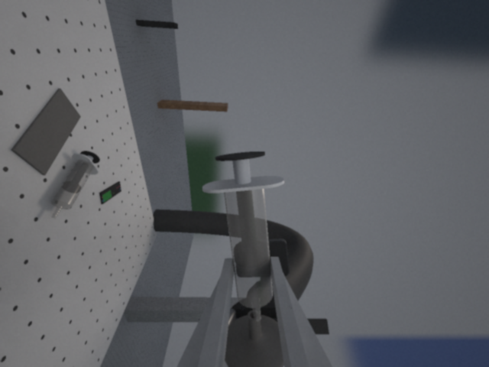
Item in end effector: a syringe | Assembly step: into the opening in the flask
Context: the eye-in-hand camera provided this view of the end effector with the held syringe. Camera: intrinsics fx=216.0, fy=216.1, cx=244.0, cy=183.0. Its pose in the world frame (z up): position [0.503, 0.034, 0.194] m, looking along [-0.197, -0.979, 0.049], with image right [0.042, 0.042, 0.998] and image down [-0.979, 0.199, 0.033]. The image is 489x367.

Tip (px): (257, 318)
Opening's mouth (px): (254, 315)
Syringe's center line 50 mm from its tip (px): (249, 246)
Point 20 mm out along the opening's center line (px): (253, 288)
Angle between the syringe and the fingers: 89°
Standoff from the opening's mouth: 4.1 mm
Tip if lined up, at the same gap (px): (253, 309)
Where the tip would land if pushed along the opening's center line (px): (257, 324)

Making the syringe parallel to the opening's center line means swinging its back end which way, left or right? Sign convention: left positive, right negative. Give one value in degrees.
-3

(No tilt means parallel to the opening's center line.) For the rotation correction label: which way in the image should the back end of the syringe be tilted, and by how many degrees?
Right, 3°

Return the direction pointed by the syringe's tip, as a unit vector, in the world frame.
[-0.99, -0.02, 0.14]

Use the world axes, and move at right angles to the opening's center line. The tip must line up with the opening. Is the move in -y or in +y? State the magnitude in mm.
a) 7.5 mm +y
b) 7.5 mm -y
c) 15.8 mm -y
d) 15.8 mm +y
b

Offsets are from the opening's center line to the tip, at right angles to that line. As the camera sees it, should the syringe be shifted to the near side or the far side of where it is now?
the far side

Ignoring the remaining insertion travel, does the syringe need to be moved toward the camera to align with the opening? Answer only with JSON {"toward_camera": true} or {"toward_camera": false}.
{"toward_camera": false}

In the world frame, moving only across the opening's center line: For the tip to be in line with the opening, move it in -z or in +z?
-z

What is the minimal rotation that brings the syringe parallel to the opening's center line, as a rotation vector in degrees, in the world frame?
[0, -3, -1]
